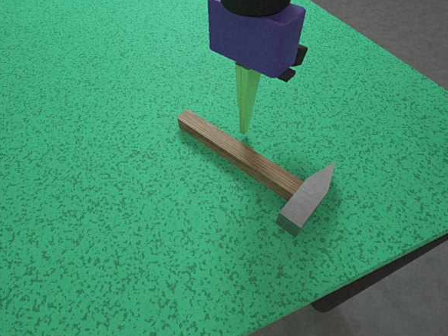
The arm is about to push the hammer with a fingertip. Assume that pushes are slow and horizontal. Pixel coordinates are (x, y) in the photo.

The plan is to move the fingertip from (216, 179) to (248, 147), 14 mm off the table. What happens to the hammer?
It slides, and turns clockwise by about 20° (seen from above).
